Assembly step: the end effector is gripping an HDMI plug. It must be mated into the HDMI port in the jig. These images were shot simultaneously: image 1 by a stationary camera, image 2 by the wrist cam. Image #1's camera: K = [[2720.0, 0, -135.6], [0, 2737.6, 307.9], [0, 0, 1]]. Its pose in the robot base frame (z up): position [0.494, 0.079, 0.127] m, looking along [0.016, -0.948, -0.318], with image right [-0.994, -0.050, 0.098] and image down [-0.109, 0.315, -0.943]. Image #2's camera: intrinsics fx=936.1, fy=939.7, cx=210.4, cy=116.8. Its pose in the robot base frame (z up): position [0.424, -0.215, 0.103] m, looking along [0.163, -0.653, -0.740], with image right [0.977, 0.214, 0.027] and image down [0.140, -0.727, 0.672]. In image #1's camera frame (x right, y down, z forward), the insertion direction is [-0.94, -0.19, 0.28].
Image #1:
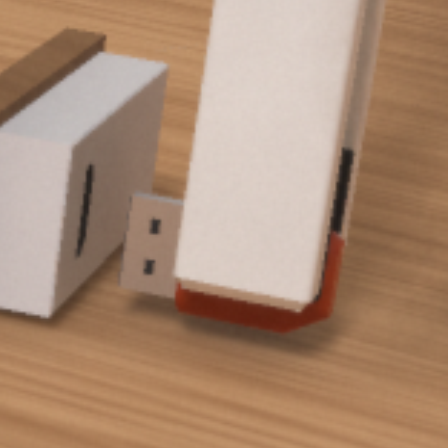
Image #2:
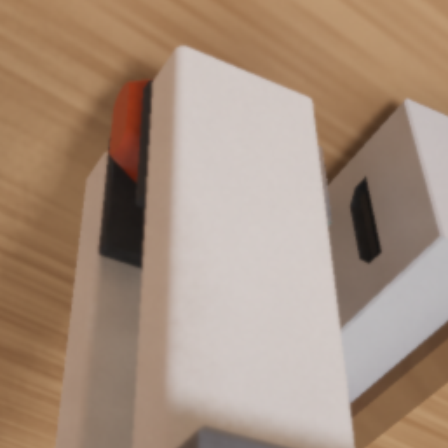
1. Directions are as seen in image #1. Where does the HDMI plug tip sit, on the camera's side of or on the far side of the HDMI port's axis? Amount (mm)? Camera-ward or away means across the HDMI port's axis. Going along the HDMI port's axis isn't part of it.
1.5 mm to the far side

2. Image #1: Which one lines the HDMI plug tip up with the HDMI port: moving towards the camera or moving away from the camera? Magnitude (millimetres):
1.5 mm towards

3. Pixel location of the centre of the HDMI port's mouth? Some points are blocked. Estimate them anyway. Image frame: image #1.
[85, 209]

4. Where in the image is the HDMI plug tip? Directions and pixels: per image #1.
[127, 238]

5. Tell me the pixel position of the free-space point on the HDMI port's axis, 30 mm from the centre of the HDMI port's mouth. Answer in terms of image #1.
[284, 248]

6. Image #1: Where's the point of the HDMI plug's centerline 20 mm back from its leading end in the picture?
[260, 263]

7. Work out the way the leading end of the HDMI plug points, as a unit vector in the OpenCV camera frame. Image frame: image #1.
[-0.94, -0.19, 0.28]

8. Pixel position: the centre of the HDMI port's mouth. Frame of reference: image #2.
[363, 222]

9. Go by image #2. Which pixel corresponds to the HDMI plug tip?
[319, 193]

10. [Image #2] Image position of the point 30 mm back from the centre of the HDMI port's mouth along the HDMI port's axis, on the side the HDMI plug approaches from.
[175, 152]

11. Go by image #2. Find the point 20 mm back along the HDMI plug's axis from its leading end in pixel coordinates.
[195, 146]

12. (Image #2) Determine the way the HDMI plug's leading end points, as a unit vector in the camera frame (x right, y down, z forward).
[0.88, 0.34, 0.34]

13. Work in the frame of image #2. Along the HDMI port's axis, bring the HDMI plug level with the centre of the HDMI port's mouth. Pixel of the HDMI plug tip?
[358, 207]

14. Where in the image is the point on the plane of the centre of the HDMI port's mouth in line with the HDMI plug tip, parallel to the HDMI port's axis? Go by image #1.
[83, 229]
